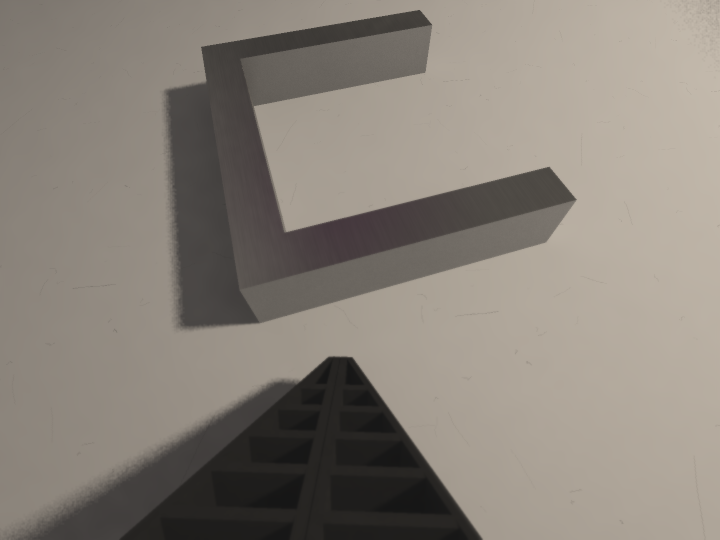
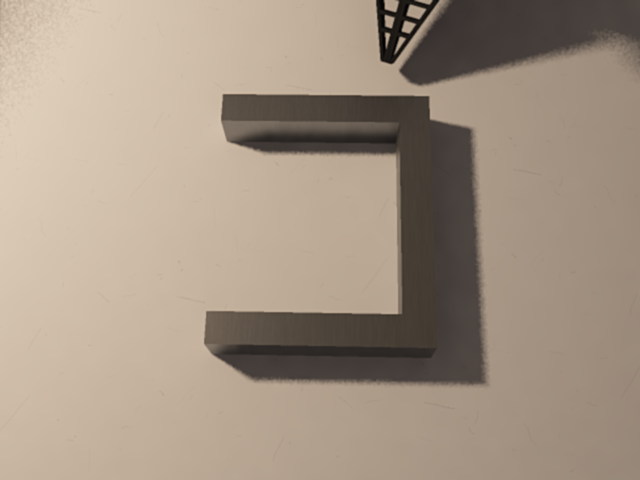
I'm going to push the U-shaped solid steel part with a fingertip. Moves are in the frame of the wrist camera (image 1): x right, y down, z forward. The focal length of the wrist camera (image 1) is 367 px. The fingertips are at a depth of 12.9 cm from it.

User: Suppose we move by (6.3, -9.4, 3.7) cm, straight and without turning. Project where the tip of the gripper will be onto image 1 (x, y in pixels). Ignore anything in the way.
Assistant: (484, 141)

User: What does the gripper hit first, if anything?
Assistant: The U-shaped solid steel part
